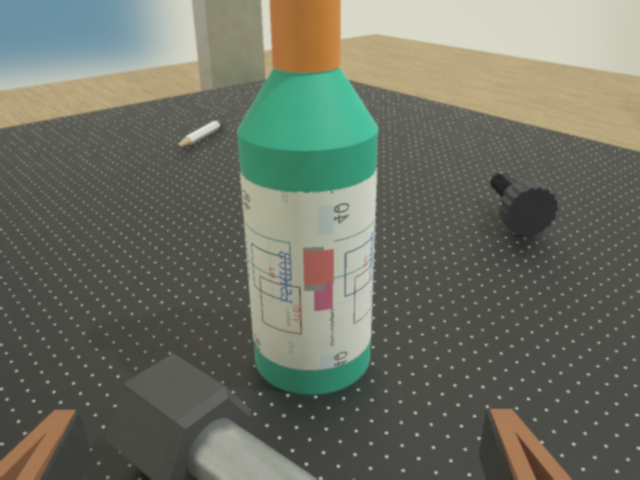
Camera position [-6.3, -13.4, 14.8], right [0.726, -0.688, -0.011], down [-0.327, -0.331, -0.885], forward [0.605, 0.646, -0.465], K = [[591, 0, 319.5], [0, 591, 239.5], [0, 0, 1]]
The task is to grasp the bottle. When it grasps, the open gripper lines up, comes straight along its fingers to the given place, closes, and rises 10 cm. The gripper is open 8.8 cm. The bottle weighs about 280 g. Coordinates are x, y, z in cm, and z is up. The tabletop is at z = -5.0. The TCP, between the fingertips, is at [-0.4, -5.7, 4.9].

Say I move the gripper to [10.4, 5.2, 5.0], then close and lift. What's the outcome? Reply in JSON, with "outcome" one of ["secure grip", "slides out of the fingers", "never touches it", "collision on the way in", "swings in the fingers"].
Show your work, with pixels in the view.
Open fingertips: [211, 174] and [406, 173]
Their height above the table: 10.0 cm
Way in: clear.
The fingers overlap it by 3.3 cm from their tips.
Width at the pads: 5.9 cm
Once gripped, the pads press on it head-on.
Weight: about 280 g
Center of mass: [310, 231]
The pads can hold that.
Answer: {"outcome": "secure grip"}

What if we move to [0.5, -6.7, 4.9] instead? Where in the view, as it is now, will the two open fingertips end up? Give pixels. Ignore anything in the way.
[142, 437] and [542, 436]

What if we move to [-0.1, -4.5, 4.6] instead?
[77, 409] and [442, 408]

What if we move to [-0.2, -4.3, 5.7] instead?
[59, 369] and [435, 368]

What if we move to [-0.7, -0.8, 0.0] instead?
[38, 465] and [320, 465]

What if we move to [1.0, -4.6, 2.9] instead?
[131, 436] and [463, 436]
